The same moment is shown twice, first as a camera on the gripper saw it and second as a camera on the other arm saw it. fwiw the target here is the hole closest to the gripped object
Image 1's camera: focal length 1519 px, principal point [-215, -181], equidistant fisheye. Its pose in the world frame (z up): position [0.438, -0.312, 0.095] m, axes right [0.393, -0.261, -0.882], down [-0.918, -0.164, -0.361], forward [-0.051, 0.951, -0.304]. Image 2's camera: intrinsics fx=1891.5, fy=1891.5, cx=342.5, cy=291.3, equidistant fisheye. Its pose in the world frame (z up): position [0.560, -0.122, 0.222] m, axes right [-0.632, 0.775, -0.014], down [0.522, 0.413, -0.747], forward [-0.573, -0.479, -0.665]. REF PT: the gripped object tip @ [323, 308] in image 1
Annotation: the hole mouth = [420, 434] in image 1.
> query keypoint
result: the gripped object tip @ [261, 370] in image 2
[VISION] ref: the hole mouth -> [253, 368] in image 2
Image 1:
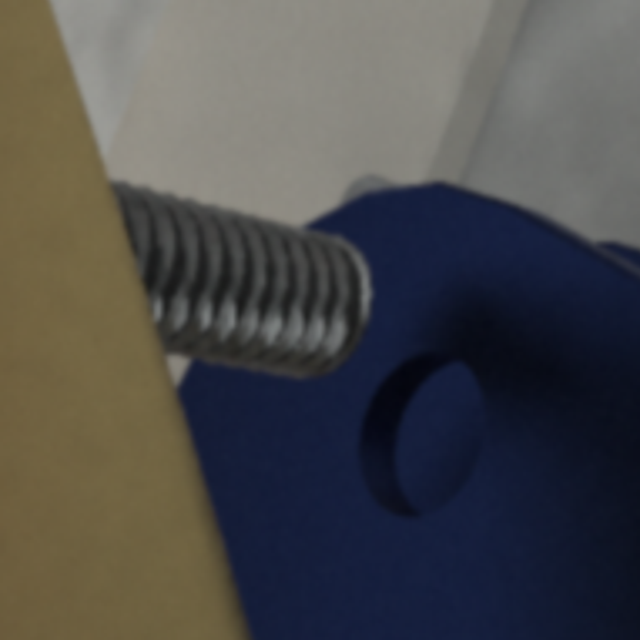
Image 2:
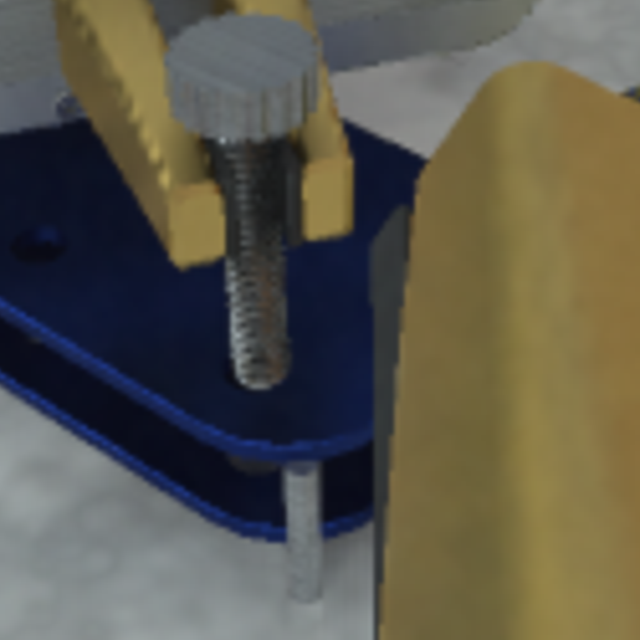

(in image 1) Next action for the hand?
Tilt the gripped object's rear end 2° toward the top of the picture, pivoting on its tip. Shift the gripped object 5.5 mm toward the bottom of the picture and 3.9 mm nearer to the camera. Then slide it straight in.
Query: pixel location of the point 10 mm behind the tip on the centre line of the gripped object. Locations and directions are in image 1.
[186, 278]
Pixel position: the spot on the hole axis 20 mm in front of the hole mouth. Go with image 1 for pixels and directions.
[137, 374]
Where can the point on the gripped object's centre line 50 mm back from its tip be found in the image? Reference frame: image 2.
[242, 68]
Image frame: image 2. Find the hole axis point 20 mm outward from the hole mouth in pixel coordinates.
[246, 264]
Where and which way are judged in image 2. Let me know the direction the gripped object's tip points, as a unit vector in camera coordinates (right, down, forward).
[0.02, 0.78, 0.63]
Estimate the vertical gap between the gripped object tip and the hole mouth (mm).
5.9 mm
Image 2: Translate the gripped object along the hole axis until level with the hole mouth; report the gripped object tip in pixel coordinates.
[263, 400]
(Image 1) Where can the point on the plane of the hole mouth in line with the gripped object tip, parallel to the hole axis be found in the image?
[396, 327]
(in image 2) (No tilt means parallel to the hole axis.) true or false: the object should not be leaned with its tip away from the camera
false
